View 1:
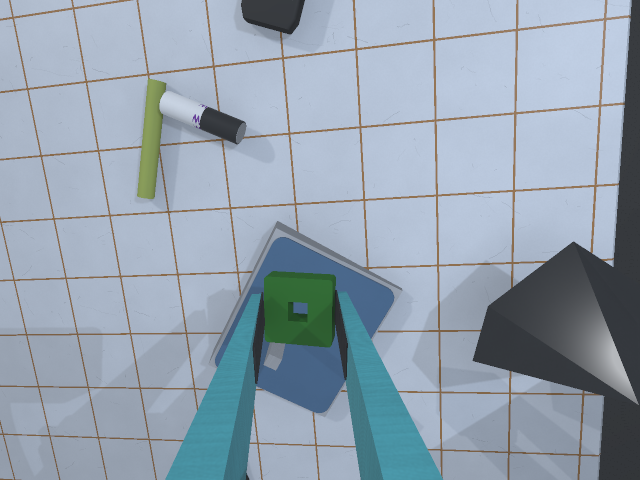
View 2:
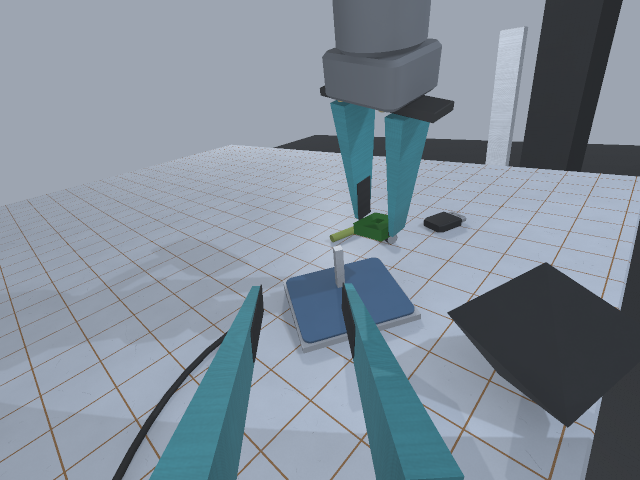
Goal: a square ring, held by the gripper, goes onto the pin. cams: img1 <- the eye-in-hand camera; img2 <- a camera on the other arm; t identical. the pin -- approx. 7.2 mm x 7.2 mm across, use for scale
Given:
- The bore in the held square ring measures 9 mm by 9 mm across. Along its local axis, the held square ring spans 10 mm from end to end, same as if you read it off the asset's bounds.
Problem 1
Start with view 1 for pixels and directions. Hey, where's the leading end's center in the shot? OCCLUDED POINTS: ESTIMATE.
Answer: x=302, y=304

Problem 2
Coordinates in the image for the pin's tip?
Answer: x=272, y=362

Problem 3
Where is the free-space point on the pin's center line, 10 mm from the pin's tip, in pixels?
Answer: x=269, y=373

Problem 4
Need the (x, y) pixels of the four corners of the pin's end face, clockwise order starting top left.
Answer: x=269, y=353, x=281, y=359, x=275, y=370, x=263, y=364

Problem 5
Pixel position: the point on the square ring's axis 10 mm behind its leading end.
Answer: x=297, y=311

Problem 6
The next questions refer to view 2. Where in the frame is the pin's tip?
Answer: x=337, y=248

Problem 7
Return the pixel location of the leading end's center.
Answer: x=378, y=231

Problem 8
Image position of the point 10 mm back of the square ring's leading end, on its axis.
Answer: x=377, y=221

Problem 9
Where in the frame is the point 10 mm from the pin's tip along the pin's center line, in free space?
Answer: x=337, y=238

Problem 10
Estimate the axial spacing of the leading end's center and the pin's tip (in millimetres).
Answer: 6.4 mm

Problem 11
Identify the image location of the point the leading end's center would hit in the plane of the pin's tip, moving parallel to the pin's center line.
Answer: x=378, y=237

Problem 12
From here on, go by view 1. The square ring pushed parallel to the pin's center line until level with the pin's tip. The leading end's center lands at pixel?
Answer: x=303, y=299

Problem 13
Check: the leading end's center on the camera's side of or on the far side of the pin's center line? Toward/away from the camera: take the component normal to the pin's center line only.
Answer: Camera's side

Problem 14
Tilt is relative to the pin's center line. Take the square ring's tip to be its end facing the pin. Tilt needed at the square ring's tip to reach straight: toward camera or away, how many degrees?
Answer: Toward, 3°

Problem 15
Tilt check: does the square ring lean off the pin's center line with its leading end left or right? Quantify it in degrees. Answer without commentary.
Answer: Right, 10 degrees

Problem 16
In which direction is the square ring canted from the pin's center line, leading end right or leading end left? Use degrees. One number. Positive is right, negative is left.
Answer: 10

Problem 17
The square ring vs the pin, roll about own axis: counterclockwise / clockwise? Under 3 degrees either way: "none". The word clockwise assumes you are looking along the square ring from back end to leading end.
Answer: Counterclockwise

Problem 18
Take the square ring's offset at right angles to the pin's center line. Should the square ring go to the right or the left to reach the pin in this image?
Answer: The left

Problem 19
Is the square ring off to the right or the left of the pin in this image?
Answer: The right

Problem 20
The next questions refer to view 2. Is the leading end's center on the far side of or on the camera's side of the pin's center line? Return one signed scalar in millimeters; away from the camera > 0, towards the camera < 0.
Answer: 15.3

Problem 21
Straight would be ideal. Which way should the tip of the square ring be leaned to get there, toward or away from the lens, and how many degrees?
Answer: Away from the lens, 10°

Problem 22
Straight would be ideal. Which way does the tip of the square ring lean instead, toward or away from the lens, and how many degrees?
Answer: Toward the lens, 10°
